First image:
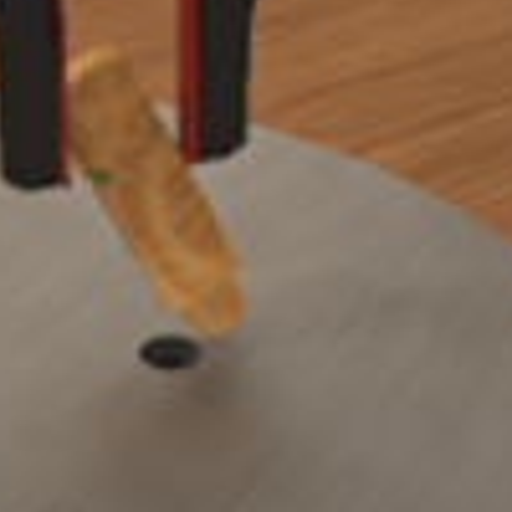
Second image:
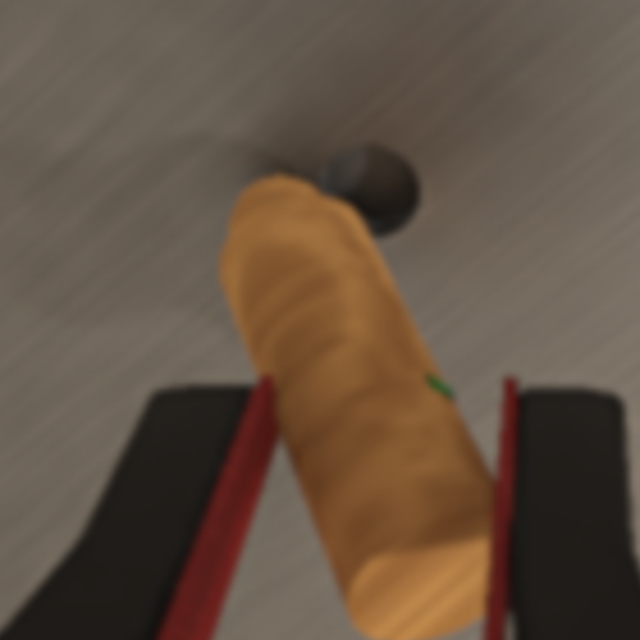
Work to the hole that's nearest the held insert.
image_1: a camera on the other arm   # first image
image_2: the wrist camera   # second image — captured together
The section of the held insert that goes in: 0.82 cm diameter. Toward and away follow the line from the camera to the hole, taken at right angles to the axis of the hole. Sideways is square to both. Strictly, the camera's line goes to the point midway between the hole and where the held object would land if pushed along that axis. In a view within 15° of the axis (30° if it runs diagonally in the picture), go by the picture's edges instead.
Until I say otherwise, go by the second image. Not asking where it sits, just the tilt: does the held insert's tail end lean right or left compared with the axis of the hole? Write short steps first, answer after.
Leading end at (273, 209)
30 mm back along its center line: (391, 473)
If it were straight, that would be at (185, 398)
The difference has a component of 221.0 px right
At about 15.7 px/mm, that's 221.0 / 15.7 = 14.1 mm
Its tail end leans asin(14.1 / 30) = 28° that way, so its leading end points left
Final answer: Right
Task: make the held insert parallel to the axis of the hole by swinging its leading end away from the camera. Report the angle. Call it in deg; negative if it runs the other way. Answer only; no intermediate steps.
5
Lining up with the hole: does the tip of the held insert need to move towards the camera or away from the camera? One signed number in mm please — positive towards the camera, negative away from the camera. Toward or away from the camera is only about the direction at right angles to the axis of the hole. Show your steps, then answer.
The second image: leading end at (273, 209), hole at (370, 191)
The first image: leading end at (222, 321), hole at (170, 352)
Let g be the gap along the axis, d the offset away from the second image's camera, and s the offset to the right in the second image
s ≈ -6.7 mm
In the second image it looks 3.8 mm out along the axis: 0.4 g + 0.92 d + 0.06 s = 3.8
In the first image it looks 4.1 mm out along the axis: 0.82 g + 0.57 d + 0.04 s = 4.1
Solving: g = 3.1 mm, d = 3.2 mm
Final answer: 3.2
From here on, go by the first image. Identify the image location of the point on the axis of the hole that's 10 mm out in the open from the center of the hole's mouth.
(170, 288)
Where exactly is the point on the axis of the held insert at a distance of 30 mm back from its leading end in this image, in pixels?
(114, 132)
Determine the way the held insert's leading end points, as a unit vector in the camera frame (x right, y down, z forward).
[0.44, 0.69, 0.57]
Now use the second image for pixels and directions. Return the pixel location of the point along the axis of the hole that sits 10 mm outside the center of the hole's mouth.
(354, 241)
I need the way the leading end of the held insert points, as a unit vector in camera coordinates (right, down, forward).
[-0.39, -0.62, 0.68]
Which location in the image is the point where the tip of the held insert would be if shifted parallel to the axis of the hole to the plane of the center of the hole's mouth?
(280, 194)
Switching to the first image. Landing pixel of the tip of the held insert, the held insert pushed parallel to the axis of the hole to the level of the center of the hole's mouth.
(222, 340)
